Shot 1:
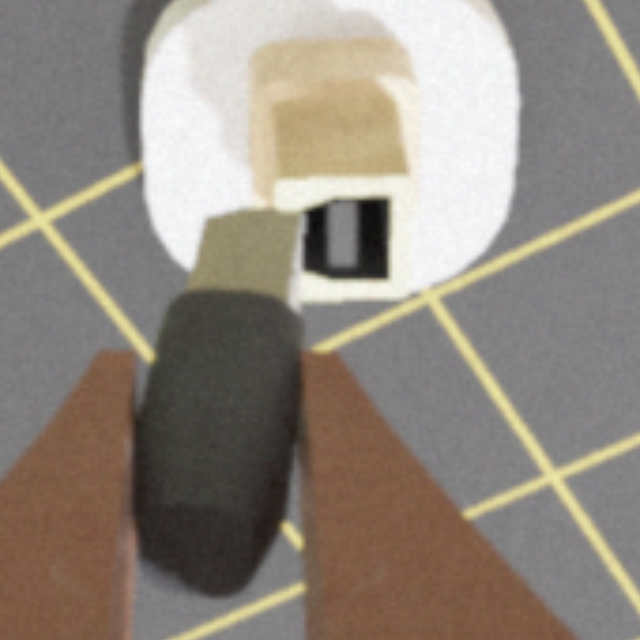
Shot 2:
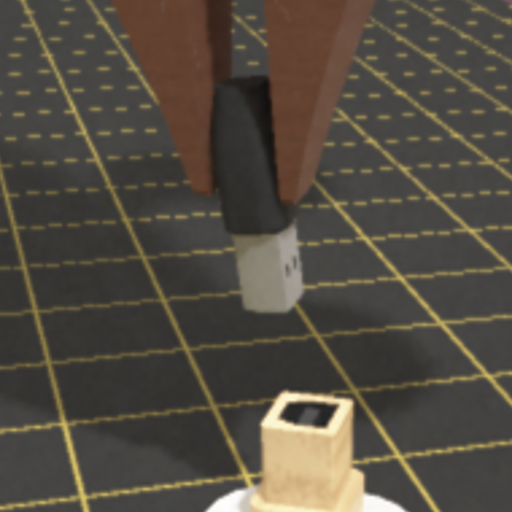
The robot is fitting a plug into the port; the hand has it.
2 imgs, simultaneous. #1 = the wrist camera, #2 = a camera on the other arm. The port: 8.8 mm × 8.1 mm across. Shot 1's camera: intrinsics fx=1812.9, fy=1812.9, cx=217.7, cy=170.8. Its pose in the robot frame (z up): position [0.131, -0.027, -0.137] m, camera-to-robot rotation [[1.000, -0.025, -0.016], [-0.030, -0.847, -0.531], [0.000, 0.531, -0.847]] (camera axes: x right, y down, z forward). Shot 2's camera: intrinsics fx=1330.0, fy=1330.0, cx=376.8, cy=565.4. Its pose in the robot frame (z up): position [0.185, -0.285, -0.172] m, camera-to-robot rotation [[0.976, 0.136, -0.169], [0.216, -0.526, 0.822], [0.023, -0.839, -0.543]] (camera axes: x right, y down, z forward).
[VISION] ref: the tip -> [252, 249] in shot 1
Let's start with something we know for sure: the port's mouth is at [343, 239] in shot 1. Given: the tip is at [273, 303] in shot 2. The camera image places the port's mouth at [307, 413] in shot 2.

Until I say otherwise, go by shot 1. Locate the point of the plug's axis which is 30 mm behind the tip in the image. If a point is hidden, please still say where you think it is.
[200, 528]
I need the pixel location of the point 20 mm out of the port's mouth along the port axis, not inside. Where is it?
[359, 393]
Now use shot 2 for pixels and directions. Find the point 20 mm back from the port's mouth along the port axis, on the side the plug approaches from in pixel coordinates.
[307, 285]
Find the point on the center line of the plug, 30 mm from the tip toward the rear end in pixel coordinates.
[244, 96]
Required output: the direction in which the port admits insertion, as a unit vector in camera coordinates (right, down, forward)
[-0.02, 0.84, 0.54]
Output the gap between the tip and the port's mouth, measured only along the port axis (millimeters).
13.3 mm
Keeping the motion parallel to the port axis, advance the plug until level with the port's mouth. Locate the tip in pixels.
[274, 384]
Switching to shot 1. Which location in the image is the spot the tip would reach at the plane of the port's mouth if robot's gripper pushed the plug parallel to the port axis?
[250, 155]
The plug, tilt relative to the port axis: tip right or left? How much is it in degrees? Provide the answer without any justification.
right, 7°
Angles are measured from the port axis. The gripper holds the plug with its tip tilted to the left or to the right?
The tip is tilted to the right.
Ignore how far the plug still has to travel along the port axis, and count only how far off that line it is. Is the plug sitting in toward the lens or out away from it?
in
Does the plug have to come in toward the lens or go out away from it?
out
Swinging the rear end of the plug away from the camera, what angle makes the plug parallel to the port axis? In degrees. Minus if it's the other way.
1
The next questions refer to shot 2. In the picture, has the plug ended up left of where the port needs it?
Yes
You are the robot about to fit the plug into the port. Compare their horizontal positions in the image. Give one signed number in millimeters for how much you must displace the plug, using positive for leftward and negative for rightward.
-5.0 mm
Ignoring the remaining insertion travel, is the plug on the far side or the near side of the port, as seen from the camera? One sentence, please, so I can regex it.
It is on the far side.
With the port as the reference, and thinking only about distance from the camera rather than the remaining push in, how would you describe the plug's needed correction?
Closer to the camera
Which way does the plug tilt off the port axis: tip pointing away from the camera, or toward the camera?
toward
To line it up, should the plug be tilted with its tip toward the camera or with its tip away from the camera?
Tilt it 2° with its tip away from the camera.
